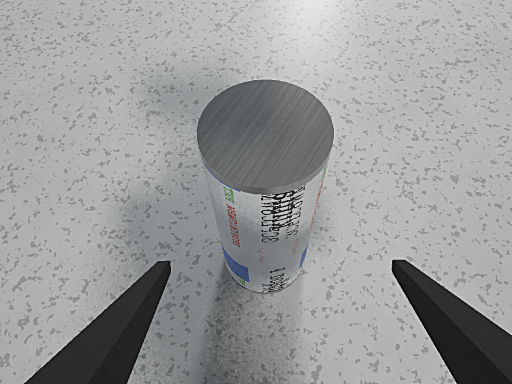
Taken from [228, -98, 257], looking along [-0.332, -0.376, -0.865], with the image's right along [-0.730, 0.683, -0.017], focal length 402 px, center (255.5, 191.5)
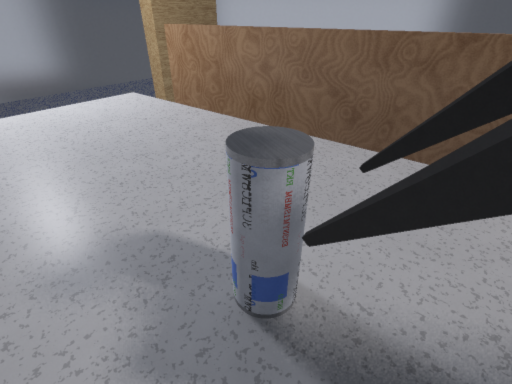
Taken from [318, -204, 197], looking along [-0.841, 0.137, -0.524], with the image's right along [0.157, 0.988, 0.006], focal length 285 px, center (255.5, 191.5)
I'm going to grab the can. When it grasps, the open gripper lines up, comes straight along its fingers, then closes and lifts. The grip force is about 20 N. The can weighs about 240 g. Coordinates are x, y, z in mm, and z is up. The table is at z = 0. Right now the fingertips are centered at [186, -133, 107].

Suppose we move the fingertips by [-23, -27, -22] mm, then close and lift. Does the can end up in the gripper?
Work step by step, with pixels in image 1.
Open fingertips: [184, 211] and [363, 210]
Their height above the table: 84 mm
Way in: clear.
The fingers overlap it by 27 mm from their tips.
Width at the pads: 49 mm
Once gripped, the pads press on it about 20° from head-on.
Weight: about 240 g
Center of mass: [264, 209]
The pads can hold that.
Answer: Yes.

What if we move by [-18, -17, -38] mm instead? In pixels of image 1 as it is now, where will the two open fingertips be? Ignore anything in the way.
[194, 244] and [365, 243]
